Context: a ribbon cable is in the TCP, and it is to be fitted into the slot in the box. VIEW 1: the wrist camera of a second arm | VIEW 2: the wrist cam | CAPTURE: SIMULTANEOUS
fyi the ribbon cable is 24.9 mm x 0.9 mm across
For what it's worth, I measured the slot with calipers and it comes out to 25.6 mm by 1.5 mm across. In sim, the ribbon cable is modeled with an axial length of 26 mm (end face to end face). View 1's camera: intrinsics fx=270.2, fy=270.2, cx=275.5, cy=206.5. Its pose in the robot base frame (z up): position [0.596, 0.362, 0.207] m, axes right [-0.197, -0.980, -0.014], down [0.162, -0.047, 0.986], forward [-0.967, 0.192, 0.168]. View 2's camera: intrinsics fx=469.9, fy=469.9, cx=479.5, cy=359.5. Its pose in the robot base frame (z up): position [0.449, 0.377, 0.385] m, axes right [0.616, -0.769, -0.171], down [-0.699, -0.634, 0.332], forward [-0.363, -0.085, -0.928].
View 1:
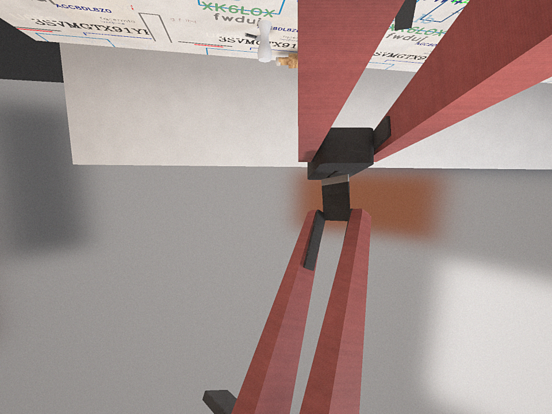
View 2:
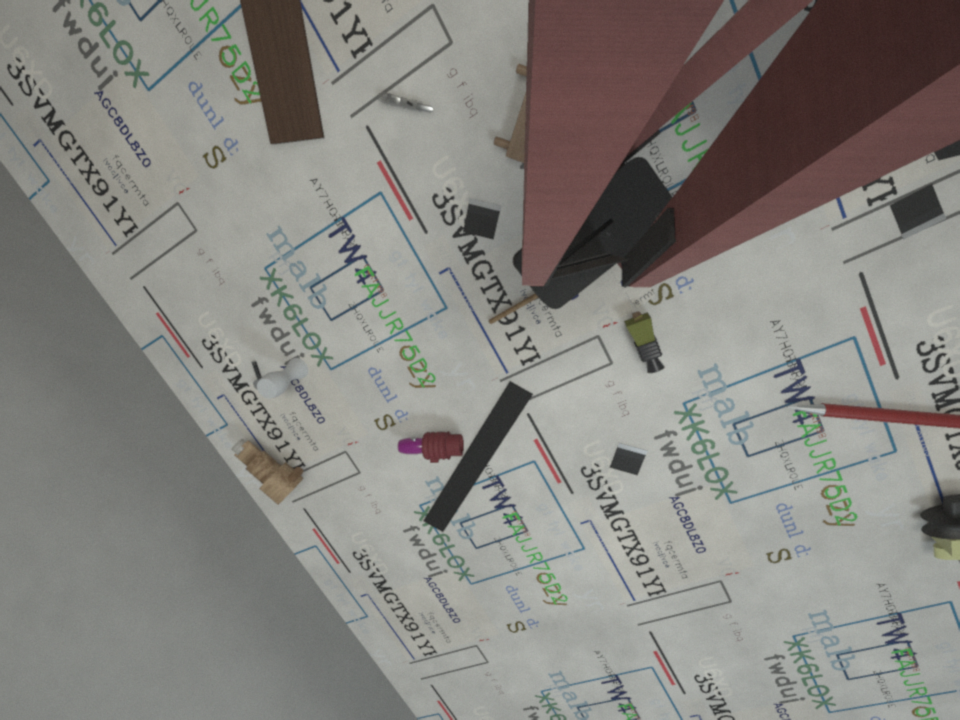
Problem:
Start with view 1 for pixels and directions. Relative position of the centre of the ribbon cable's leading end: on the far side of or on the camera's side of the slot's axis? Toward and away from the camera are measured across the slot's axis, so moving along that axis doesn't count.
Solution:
far side
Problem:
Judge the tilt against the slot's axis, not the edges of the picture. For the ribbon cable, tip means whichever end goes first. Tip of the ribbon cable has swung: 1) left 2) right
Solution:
1
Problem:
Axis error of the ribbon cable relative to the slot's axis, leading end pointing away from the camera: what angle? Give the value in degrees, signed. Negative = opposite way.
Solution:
-2
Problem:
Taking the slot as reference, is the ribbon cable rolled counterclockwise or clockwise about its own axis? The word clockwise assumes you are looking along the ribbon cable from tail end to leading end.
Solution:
clockwise
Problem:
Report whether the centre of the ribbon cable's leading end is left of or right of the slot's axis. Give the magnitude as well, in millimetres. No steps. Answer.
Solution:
1 mm right
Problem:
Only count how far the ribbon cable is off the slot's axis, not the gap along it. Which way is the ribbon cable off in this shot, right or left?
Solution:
It's off to the right.
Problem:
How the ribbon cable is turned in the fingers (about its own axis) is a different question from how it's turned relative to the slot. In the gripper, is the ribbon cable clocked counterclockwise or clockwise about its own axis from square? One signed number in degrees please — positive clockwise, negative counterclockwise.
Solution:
-15
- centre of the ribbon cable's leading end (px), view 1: (334, 177)
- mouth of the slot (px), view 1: (331, 174)
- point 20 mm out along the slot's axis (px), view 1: (332, 210)
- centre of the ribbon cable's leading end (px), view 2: (571, 263)
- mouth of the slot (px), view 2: (582, 244)
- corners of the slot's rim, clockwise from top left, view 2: (551, 266), (610, 217), (613, 221), (554, 269)
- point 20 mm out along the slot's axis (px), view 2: (595, 242)
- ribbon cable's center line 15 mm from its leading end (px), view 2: (579, 267)
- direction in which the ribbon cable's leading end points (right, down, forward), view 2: [0.00, -0.27, 0.96]
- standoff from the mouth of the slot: 0 mm
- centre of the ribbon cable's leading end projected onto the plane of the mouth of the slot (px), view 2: (571, 263)
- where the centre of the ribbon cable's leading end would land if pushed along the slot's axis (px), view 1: (334, 176)
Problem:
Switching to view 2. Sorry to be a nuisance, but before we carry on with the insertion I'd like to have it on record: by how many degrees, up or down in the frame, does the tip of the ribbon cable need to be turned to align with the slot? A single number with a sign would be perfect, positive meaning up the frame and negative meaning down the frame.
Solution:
-3°
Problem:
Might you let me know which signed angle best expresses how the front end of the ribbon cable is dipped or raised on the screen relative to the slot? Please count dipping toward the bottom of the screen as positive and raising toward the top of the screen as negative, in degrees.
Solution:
-3°
